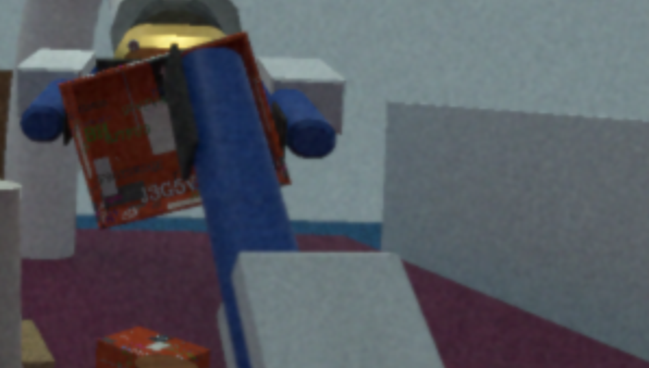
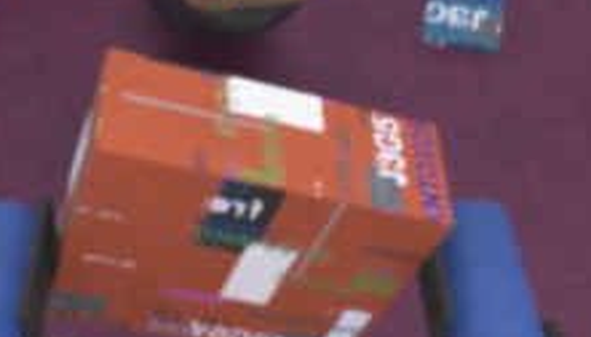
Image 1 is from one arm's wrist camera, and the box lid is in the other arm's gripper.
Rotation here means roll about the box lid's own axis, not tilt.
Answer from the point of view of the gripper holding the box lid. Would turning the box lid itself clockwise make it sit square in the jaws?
no

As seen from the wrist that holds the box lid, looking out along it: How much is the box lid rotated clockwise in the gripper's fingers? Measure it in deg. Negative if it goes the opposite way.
18.2
